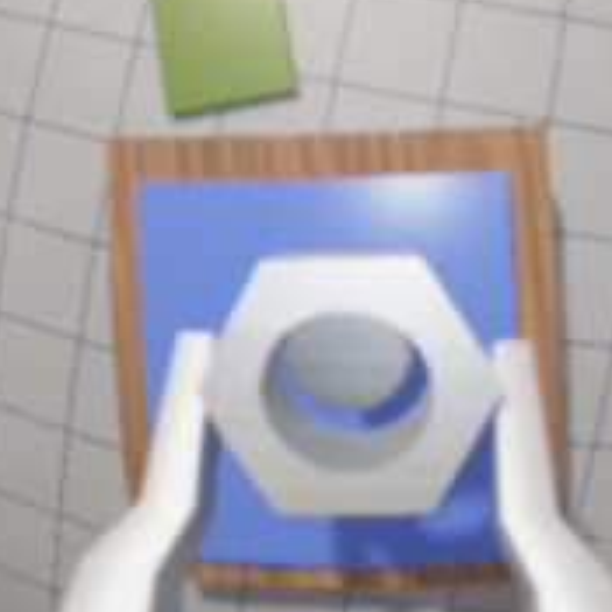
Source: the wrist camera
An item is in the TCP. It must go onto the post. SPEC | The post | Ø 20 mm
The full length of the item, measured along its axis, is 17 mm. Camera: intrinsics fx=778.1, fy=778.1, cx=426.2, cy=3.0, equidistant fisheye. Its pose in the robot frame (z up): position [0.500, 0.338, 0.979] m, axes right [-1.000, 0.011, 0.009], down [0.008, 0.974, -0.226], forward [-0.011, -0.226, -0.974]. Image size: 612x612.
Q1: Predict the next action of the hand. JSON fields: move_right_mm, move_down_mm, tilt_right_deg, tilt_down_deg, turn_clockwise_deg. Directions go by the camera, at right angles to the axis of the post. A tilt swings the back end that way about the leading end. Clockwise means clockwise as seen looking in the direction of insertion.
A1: {"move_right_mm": -2.1, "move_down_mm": 0.9, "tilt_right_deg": -1, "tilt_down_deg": 1, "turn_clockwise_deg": 0}

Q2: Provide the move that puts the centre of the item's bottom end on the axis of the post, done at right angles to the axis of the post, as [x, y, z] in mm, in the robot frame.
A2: [2.1, 0.9, 0.0]

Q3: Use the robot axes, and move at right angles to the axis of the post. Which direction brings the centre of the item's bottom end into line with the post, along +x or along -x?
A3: +x

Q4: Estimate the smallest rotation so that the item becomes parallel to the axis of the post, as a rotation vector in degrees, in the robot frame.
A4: [-1, 1, 0]

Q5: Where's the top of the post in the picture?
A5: (346, 354)

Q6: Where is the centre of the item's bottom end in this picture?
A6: (356, 362)

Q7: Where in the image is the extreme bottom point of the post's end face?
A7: (347, 410)

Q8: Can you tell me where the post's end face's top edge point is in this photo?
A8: (346, 296)

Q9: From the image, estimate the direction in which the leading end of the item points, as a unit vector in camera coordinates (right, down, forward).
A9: [-0.02, 0.24, 0.97]

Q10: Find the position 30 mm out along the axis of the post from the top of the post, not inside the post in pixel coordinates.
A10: (322, 410)

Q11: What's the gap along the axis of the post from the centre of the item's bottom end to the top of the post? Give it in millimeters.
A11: Unclear when looking along the axis: about 7 to 20 mm. A side view would settle it.
